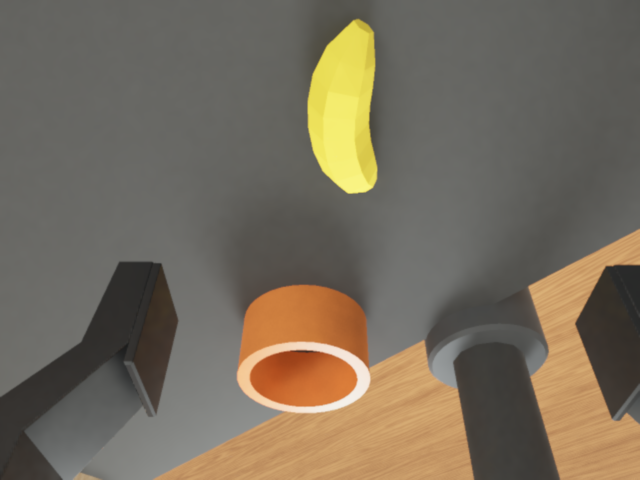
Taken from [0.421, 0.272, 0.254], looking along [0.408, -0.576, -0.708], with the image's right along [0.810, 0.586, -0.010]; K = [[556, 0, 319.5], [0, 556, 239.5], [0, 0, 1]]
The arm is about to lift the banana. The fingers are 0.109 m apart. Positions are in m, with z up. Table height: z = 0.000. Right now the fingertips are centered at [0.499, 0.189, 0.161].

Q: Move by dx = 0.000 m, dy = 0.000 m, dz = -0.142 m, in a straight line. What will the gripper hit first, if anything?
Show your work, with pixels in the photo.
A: Path of the gripper's tip: [379, 293] to [358, 45]
Height above the table: 0.161 m to 0.020 m
Nothing is in the way.
Answer: Nothing

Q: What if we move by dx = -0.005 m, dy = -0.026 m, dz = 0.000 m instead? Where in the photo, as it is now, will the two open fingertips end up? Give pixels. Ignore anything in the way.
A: [113, 332] and [496, 335]

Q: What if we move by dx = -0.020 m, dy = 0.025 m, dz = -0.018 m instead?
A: [155, 151] and [604, 153]

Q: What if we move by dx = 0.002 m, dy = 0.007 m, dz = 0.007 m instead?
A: [185, 302] and [629, 306]

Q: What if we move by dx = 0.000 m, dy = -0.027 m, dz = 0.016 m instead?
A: [116, 388] and [521, 391]
